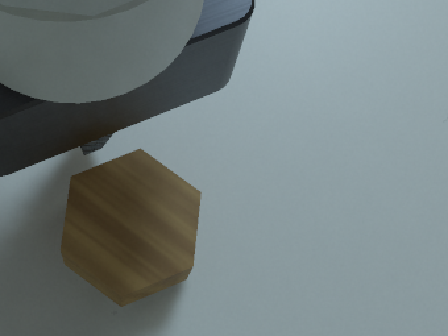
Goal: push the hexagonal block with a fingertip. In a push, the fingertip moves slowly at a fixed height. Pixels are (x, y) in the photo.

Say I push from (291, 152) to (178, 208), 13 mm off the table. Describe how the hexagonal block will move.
It slides along with almost no turn.
